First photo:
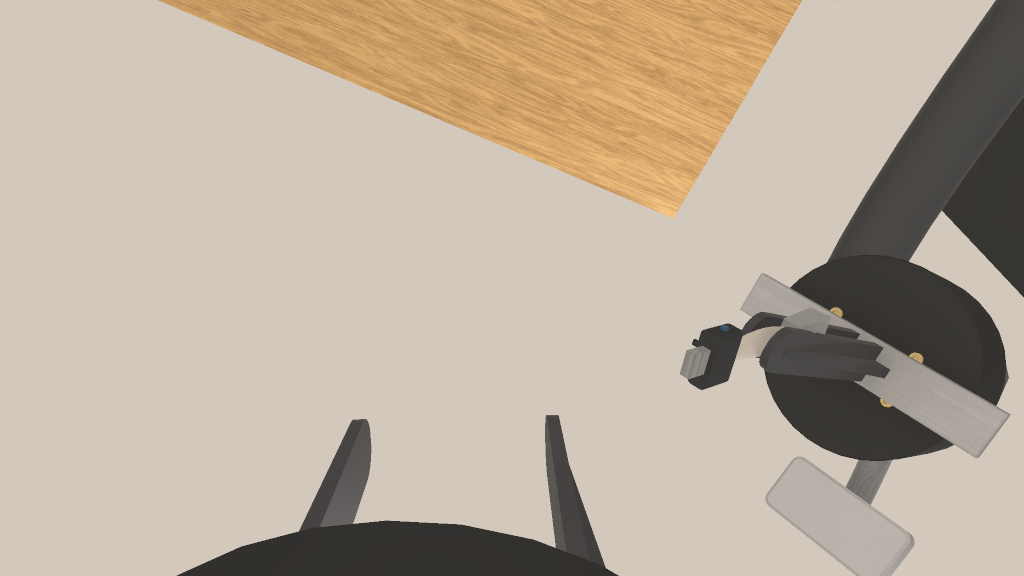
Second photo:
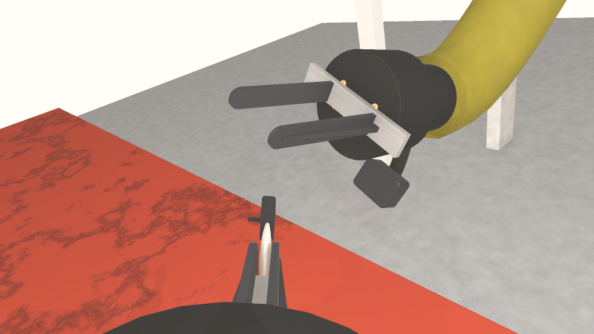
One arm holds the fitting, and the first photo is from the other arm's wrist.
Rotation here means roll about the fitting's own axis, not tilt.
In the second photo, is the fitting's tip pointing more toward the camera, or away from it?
Away
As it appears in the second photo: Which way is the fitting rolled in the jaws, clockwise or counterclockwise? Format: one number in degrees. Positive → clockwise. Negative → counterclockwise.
6
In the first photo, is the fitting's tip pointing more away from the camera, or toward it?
Toward
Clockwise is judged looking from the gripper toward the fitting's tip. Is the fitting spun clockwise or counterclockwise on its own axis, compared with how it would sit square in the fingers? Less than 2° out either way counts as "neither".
Clockwise
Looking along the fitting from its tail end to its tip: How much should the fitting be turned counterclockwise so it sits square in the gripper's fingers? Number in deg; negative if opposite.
6
